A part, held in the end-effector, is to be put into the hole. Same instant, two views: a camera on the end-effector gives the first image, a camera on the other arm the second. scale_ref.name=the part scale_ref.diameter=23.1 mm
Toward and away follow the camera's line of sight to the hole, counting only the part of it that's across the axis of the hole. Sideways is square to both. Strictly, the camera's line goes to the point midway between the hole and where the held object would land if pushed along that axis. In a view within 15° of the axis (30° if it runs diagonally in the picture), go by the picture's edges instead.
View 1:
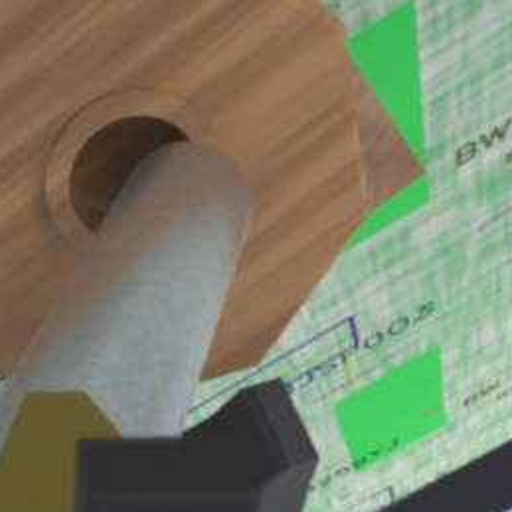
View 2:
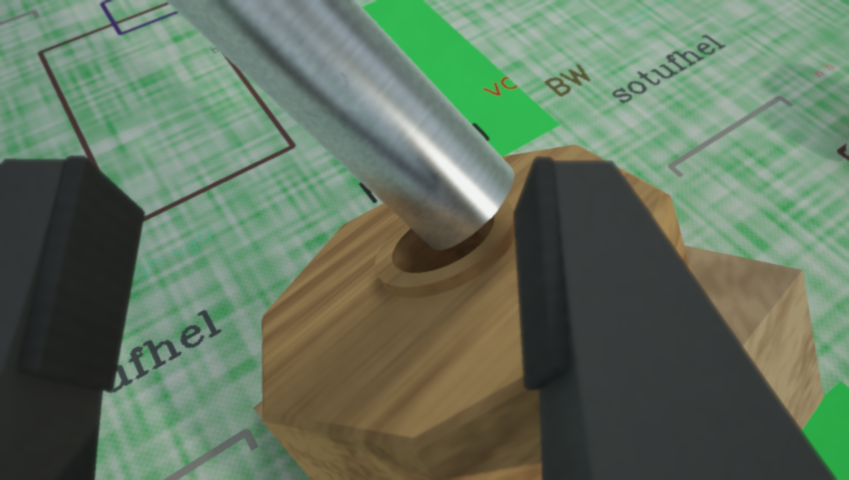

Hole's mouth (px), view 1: (135, 181)
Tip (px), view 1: (187, 205)
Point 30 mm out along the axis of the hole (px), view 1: (160, 249)
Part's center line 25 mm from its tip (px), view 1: (162, 259)
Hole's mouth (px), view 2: (441, 236)
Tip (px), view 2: (469, 206)
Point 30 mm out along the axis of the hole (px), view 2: (379, 115)
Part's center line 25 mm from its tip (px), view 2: (383, 120)
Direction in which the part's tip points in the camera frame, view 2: [0.68, 0.64, 0.35]
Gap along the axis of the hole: 6 mm
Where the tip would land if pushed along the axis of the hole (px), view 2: (480, 228)
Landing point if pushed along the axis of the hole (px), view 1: (181, 194)
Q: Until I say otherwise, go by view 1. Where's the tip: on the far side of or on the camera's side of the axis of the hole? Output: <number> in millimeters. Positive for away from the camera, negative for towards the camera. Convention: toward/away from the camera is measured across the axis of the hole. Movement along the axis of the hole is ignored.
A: 6
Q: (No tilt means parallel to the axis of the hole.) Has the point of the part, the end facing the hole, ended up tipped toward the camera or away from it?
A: Away from it
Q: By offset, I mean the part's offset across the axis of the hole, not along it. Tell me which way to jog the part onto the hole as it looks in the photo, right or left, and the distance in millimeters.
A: Left, 7 millimeters
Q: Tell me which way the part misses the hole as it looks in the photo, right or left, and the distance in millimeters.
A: Right, 7 millimeters
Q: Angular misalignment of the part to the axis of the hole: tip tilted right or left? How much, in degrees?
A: 17 degrees right
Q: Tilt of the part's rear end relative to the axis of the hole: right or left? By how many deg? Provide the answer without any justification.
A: 17 degrees left
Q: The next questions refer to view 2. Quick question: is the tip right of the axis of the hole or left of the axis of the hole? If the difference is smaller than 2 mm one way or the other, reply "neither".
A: Right
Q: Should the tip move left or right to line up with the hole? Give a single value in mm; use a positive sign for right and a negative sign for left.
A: -8
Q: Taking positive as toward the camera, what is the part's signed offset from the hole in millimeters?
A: +4 mm
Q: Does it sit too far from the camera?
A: No.
